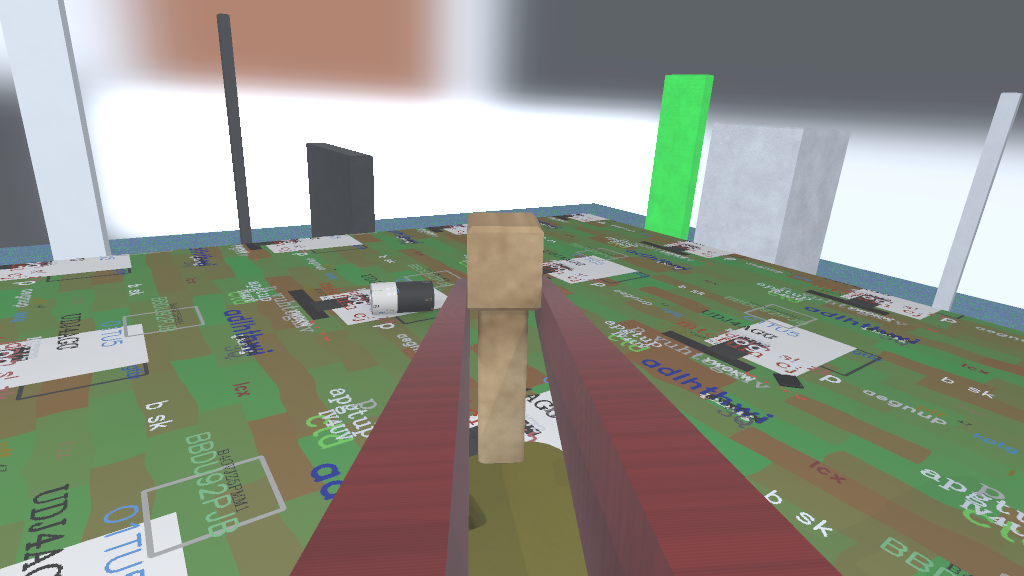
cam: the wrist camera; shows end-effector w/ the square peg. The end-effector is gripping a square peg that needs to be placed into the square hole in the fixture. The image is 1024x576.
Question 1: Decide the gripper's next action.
Twist the square peg 24° counterclockwise, as seen from its back end. Shift the square peg 10.8 mm left and 4.8 mm closer to the camera. Then slide it straight in.
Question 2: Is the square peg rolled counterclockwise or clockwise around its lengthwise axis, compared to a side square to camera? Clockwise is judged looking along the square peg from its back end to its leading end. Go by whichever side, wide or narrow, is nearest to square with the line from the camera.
Counterclockwise
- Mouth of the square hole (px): (456, 514)
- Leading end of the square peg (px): (500, 450)
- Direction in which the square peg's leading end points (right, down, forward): [-0.02, 0.94, 0.34]
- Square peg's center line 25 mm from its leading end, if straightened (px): (498, 355)
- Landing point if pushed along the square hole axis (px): (501, 497)
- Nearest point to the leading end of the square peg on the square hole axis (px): (454, 466)
